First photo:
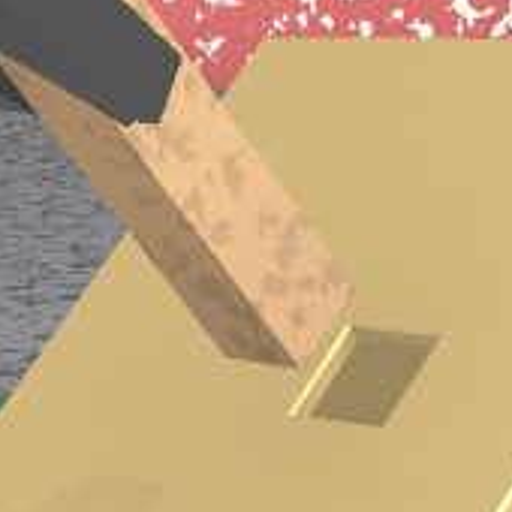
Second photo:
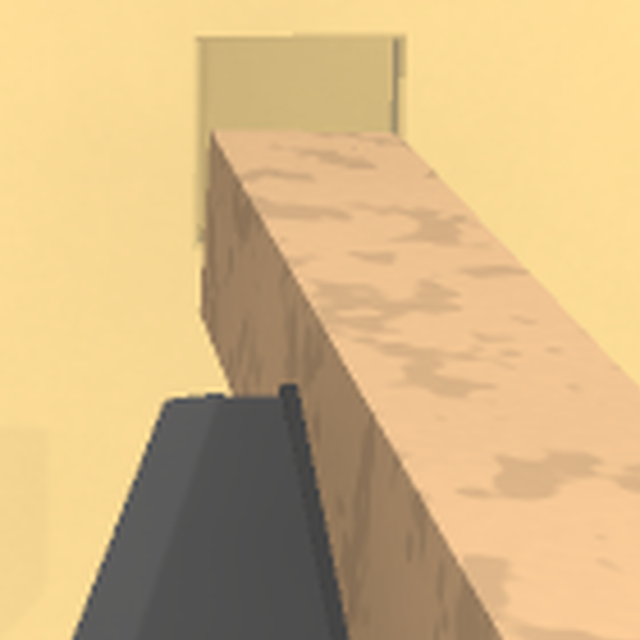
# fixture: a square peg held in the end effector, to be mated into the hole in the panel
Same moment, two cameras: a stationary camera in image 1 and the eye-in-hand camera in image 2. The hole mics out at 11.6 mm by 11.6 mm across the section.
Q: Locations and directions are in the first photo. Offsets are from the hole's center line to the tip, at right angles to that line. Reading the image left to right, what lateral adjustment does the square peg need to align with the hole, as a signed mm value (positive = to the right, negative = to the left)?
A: +3 mm
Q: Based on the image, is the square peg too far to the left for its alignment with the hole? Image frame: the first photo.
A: Yes
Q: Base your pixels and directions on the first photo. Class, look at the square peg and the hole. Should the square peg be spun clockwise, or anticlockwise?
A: anticlockwise
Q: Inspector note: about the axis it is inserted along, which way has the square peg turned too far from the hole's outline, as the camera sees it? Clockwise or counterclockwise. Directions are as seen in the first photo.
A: clockwise
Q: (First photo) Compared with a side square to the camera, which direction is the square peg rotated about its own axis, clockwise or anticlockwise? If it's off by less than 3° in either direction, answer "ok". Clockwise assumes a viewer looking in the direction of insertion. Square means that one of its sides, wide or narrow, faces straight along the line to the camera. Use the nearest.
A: anticlockwise
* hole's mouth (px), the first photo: (365,374)
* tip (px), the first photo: (292,326)
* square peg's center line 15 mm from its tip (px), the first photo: (215,222)
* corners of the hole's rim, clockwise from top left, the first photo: (349,325), (439,334), (381,424), (291,412)
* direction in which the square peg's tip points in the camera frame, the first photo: [0.55, 0.66, 0.52]
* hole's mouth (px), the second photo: (298,142)
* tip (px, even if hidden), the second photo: (297,222)
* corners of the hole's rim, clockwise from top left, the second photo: (200,42), (401,39), (394,238), (198,242)
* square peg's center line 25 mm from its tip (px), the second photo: (377,350)
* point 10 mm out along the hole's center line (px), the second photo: (327,174)
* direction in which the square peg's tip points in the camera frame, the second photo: [-0.05, -0.34, 0.94]
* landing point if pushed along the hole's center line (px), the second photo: (271,188)
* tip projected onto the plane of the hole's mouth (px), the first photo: (339,393)
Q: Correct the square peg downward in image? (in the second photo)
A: No
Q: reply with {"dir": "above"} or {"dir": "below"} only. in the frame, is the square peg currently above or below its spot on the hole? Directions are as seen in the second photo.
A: {"dir": "below"}
